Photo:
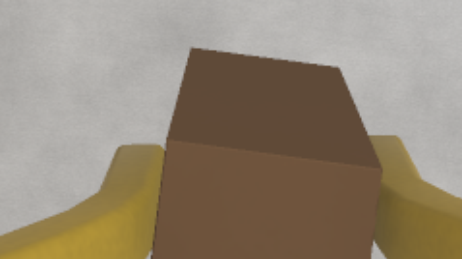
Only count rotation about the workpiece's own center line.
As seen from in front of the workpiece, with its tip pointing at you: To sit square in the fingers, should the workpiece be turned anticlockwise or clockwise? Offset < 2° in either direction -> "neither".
clockwise

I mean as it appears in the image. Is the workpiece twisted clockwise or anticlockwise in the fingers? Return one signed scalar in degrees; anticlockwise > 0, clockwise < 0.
-10
